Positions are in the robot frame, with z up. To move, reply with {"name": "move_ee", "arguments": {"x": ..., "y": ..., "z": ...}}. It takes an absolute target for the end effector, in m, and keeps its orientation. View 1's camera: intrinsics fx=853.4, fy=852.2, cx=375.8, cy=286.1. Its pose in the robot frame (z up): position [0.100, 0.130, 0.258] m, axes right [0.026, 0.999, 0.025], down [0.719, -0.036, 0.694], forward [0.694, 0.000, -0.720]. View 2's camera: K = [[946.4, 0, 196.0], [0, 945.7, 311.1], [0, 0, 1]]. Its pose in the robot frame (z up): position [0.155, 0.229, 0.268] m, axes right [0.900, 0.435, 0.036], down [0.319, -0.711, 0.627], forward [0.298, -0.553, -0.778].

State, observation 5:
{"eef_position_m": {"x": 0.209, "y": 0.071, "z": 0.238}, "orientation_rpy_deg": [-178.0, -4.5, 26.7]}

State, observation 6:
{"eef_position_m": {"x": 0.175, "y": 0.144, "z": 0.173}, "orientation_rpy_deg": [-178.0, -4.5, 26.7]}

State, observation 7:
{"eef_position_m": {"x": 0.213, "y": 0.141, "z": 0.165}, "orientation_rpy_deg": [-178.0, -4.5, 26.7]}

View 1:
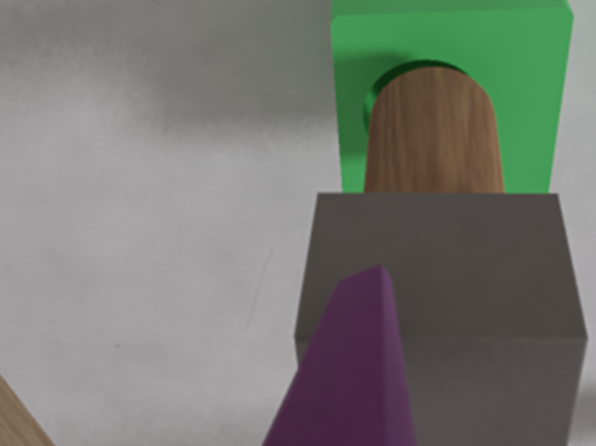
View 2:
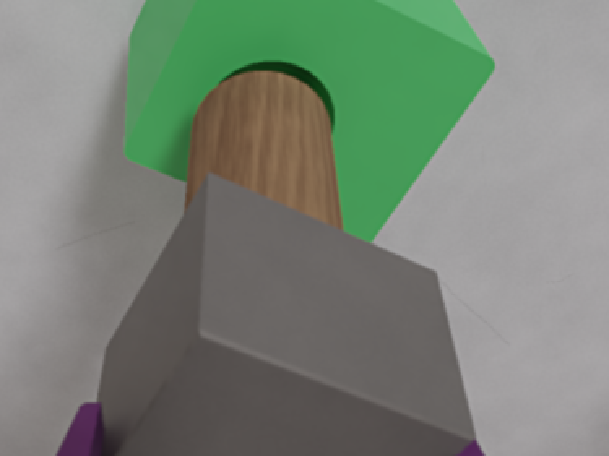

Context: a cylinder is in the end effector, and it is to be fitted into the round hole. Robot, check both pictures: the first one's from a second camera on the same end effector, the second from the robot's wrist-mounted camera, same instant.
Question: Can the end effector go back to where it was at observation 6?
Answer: {"name": "move_ee", "arguments": {"x": 0.175, "y": 0.144, "z": 0.173}}
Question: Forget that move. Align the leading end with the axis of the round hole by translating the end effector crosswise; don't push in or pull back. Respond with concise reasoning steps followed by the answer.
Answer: Now at {"x": 0.213, "y": 0.141, "z": 0.165}
Move by {"x": 0.004, "y": -0.002, "z": 0.000}
x: 0.213 + 0.004 = 0.217
y: 0.141 - 0.002 = 0.139
z: 0.165 + 0.000 = 0.165
Answer: {"name": "move_ee", "arguments": {"x": 0.217, "y": 0.139, "z": 0.165}}
